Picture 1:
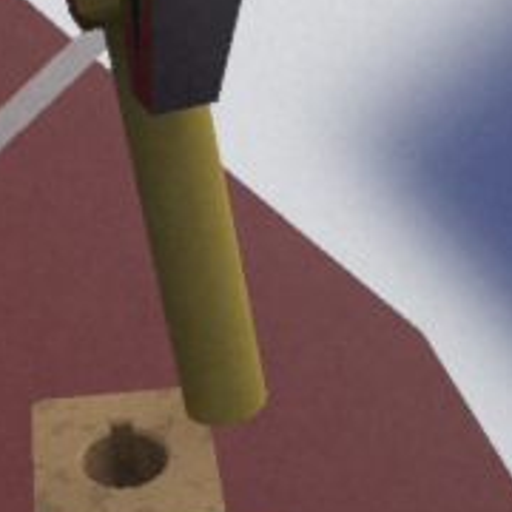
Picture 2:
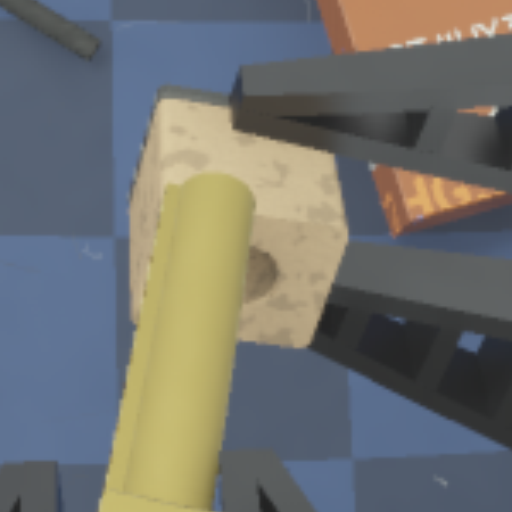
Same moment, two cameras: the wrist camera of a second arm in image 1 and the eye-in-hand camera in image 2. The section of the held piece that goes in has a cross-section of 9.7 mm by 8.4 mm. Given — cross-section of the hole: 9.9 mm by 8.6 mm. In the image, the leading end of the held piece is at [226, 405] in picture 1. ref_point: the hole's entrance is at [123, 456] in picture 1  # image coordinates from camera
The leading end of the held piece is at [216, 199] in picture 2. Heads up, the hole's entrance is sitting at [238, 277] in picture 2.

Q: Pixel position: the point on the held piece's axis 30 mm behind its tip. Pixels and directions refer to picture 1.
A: [171, 140]

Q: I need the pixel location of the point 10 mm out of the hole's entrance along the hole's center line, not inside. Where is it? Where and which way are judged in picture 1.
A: [115, 379]

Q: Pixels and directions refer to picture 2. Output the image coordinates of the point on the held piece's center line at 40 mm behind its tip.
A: [167, 494]

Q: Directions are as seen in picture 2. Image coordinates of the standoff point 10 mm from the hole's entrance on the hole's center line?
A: [244, 338]

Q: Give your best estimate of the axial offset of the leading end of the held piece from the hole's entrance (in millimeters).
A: 0.9 mm

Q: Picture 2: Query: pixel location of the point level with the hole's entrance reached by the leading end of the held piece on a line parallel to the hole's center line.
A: [216, 193]

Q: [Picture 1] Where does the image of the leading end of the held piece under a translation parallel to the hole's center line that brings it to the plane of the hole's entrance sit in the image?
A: [226, 412]

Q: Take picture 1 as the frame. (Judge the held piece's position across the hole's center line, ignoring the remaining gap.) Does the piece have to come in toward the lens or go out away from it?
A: in

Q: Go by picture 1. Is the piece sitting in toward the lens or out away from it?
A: out

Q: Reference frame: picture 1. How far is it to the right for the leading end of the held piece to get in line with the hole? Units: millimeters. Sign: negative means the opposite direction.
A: -10.6

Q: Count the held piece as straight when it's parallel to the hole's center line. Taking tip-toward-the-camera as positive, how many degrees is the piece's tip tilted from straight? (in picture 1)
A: 8 degrees

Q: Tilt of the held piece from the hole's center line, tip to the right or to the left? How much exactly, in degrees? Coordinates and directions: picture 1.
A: right, 7 degrees

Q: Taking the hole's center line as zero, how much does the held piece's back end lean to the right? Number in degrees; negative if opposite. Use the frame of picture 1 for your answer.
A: -7

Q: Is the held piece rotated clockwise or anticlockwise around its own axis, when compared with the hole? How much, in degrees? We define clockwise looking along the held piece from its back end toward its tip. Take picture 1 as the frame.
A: anticlockwise, 1 degree

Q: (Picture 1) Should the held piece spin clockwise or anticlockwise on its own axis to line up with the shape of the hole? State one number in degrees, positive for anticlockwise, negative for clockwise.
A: -1

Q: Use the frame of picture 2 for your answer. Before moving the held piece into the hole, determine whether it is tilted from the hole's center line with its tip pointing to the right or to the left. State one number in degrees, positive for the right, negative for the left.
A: +10

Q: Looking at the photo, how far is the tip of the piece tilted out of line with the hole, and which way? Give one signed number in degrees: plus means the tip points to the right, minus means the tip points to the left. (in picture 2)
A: 10°
